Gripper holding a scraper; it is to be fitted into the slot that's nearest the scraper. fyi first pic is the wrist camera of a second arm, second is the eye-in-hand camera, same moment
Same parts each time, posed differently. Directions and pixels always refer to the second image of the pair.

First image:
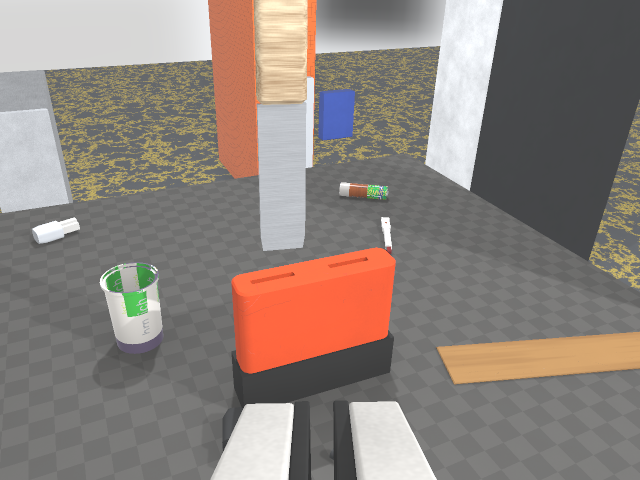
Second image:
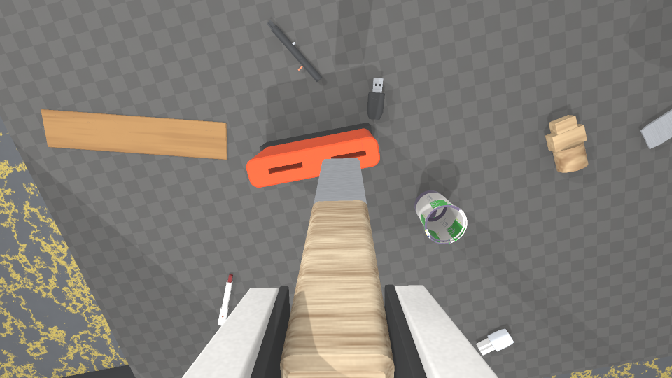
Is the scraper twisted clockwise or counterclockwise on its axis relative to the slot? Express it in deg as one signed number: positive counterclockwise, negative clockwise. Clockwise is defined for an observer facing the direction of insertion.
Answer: -9
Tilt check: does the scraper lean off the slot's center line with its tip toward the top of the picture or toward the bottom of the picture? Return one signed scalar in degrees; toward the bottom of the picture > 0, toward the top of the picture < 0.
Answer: -5
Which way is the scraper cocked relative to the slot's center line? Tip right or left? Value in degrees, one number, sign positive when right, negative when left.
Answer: +1
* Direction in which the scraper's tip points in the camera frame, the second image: [0.02, -0.37, 0.93]

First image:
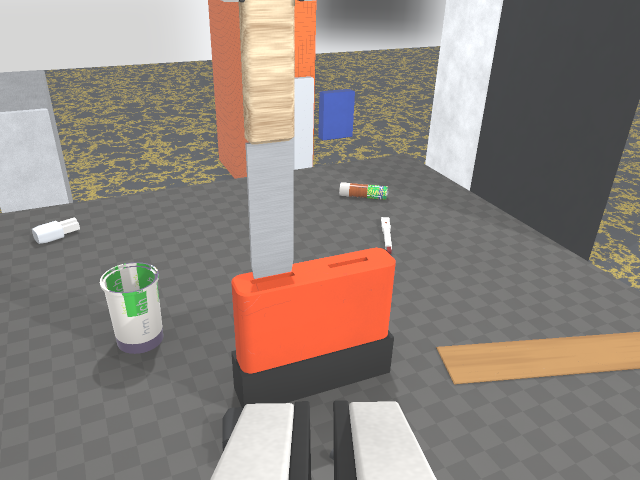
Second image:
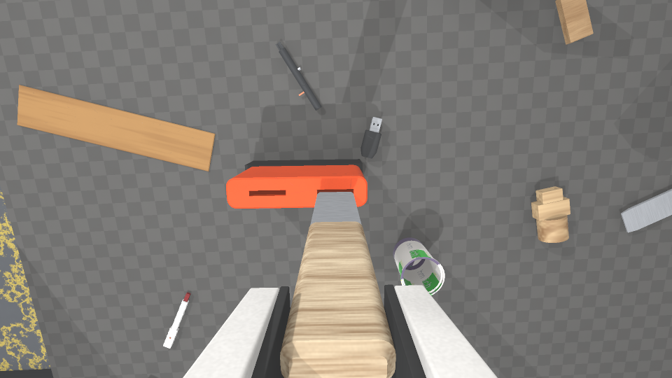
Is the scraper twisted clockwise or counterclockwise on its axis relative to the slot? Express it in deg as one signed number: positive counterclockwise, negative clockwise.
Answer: 0
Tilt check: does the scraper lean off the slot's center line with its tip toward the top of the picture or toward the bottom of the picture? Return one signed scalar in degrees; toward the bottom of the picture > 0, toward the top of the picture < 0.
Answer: 0
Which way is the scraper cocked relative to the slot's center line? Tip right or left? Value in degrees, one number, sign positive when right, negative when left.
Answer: 0
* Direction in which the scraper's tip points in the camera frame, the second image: [-0.01, -0.21, 0.98]
